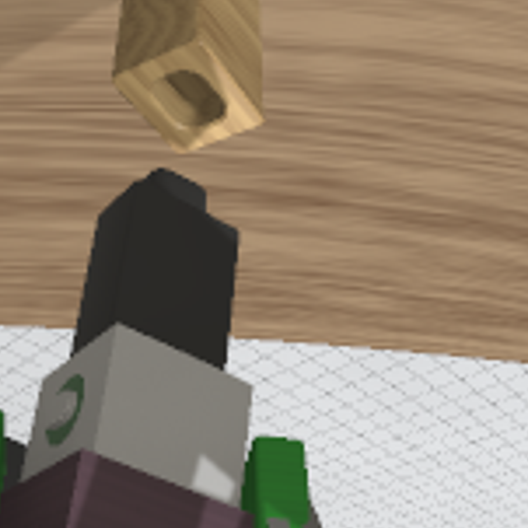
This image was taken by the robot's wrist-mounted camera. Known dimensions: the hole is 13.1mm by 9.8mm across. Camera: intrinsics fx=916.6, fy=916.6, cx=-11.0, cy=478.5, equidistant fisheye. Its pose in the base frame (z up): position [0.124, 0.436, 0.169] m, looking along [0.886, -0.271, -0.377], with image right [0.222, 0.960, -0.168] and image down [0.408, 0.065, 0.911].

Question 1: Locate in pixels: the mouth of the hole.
(188, 101)
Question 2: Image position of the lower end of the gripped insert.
(173, 188)
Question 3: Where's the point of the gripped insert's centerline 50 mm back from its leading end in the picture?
(133, 450)
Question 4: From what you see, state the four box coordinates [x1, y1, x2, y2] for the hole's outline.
[152, 72, 224, 129]
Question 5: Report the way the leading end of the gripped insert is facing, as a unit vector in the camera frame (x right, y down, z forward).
[0.21, -0.92, 0.33]
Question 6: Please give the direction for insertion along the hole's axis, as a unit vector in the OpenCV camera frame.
[0.17, -0.91, 0.38]
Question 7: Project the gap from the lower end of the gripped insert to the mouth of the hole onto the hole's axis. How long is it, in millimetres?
11.1 mm
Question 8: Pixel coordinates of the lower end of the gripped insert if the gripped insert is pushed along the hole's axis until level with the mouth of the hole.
(176, 143)
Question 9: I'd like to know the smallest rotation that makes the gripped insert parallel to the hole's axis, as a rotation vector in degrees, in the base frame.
[-3, -2, 0]
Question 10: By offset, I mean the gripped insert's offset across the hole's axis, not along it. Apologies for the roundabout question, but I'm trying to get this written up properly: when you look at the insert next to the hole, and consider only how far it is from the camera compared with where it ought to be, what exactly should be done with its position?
Move it closer to the camera
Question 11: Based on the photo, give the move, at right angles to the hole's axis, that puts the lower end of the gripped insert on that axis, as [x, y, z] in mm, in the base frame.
[-10.5, 2.8, 0.0]
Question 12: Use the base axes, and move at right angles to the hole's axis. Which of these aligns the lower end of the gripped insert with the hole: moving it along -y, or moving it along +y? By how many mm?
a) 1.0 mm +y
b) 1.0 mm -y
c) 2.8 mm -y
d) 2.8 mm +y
d
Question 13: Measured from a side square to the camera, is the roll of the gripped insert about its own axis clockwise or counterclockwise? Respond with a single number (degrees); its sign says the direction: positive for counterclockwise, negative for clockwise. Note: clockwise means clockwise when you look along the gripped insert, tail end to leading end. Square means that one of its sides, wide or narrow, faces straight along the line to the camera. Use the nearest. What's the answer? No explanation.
-27.8
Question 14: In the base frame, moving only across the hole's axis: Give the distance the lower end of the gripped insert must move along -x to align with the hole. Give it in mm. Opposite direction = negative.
10.5
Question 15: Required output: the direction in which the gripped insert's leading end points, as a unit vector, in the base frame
[-0.03, 0.05, -1.00]
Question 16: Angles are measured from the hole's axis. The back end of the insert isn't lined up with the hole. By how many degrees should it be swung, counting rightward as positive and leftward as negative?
+2.8°
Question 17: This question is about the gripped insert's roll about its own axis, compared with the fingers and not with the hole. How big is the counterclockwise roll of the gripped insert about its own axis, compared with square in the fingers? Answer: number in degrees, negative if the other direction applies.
-25.8
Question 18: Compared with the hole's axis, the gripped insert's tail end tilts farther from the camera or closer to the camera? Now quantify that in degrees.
Farther, 2.1°
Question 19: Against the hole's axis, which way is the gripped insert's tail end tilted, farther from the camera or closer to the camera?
Farther
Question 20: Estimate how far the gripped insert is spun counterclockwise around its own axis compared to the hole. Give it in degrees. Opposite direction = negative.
24.0
